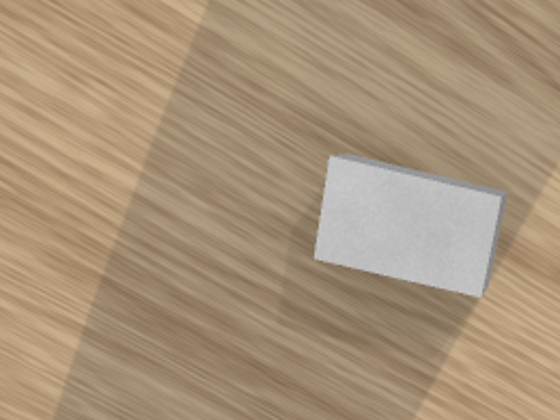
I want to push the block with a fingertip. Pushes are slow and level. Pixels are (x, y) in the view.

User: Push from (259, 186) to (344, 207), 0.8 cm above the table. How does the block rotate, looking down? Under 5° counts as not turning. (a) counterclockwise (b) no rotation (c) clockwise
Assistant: b
